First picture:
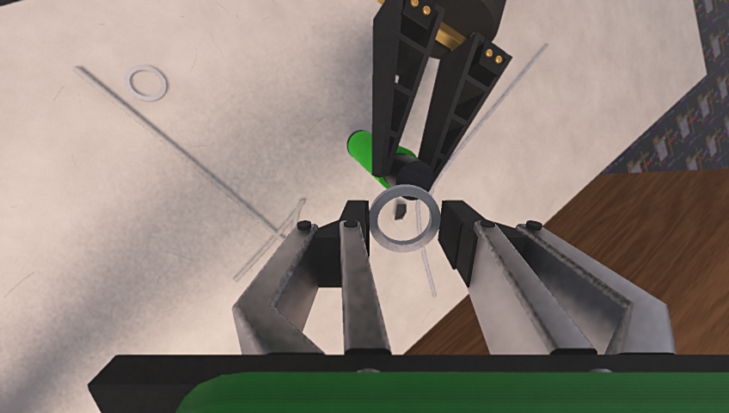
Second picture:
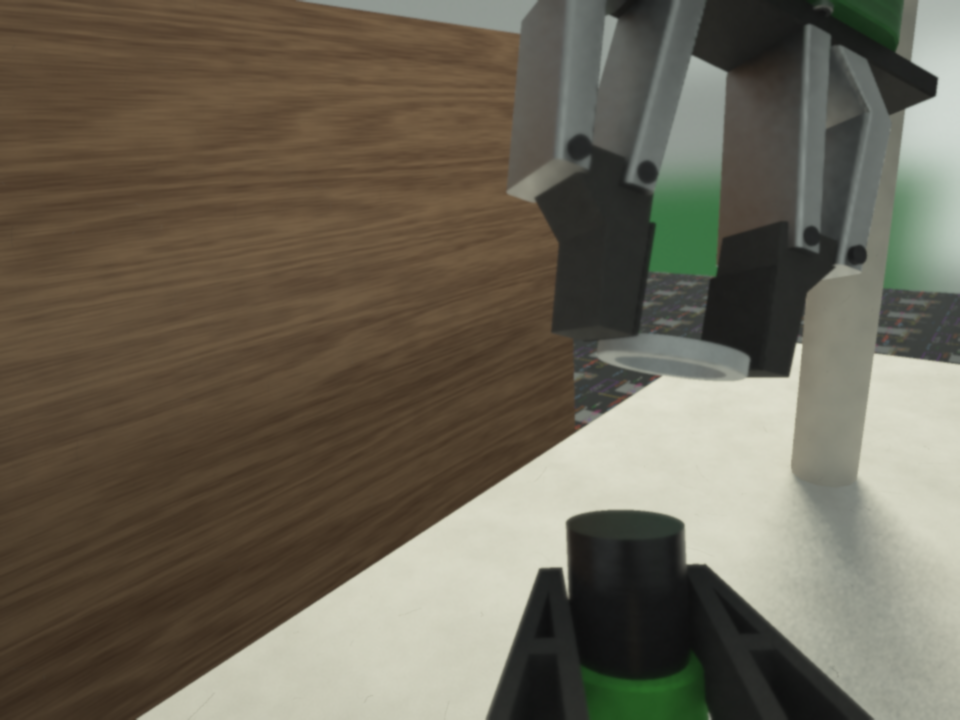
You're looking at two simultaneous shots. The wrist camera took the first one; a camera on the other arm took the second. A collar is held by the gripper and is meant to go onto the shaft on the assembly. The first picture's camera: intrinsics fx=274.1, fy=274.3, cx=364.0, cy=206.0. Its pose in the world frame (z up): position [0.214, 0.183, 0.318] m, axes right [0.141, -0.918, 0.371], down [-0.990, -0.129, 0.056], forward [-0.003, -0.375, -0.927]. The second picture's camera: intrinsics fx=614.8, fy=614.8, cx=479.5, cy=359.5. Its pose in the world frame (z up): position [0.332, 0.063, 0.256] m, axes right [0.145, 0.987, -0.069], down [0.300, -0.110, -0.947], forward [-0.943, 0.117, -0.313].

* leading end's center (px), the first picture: [403, 217]
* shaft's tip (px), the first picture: [415, 181]
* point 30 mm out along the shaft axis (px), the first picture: [441, 198]
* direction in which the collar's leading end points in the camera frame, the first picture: [0.00, -0.37, 0.93]
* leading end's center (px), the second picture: [668, 367]
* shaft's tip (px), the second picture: [624, 523]
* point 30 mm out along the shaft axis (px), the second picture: [617, 370]
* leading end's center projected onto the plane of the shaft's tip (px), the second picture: [674, 504]
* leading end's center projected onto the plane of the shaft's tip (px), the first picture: [383, 196]
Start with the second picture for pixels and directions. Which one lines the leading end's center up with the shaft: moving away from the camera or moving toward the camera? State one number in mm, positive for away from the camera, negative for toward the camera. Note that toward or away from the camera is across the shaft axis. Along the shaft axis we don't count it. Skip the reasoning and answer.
-16.9
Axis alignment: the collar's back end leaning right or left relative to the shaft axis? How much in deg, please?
right, 11 degrees
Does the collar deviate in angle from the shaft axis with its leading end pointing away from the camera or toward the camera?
toward
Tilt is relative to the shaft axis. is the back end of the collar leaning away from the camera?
yes
